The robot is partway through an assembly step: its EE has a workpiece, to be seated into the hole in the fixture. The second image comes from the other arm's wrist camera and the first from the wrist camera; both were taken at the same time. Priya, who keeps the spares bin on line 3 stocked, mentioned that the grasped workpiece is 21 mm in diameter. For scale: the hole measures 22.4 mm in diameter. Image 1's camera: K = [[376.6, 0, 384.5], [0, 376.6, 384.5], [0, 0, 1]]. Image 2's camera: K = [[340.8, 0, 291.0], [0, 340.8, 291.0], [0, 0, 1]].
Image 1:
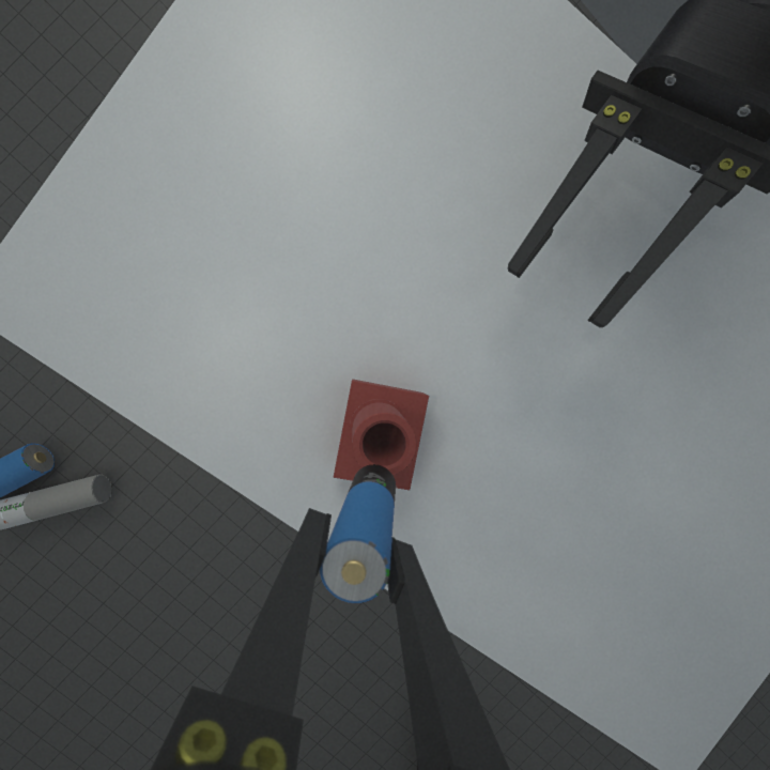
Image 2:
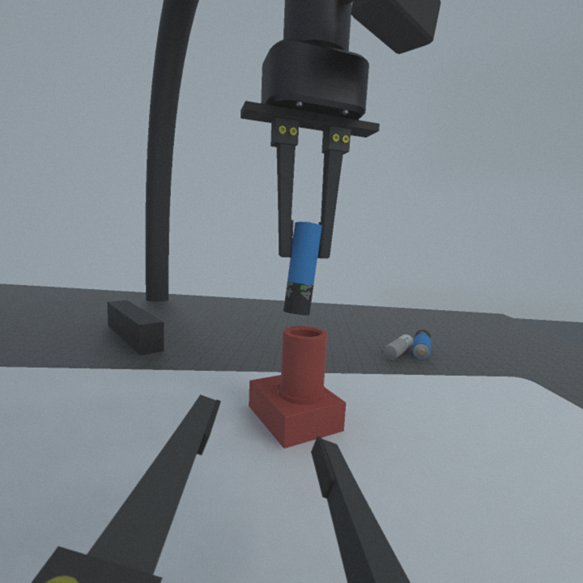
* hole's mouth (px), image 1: [384, 445]
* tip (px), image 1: [374, 485]
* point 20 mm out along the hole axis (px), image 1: [387, 455]
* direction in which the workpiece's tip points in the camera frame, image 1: [0.06, -0.10, 0.99]
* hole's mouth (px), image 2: [305, 331]
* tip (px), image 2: [296, 313]
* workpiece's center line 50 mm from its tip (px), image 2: [304, 249]
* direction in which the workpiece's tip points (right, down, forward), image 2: [-0.13, 0.99, 0.05]
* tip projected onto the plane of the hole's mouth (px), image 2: [295, 325]
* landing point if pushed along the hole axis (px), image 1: [373, 478]
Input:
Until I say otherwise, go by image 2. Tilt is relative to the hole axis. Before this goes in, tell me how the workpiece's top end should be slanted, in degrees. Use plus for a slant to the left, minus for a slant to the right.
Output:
+5°
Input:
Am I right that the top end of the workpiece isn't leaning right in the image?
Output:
No
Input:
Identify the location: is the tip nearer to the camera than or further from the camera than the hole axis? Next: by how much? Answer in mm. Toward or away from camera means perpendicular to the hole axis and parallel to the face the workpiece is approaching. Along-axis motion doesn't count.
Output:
further, 17 mm
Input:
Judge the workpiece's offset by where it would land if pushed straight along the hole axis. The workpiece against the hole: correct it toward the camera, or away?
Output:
toward the camera
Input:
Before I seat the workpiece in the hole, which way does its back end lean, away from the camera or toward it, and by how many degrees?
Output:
Away from the camera, by 7 degrees.
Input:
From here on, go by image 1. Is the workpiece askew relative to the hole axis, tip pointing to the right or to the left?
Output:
right
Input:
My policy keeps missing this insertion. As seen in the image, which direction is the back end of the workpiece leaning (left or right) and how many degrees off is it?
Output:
Left, 8 degrees
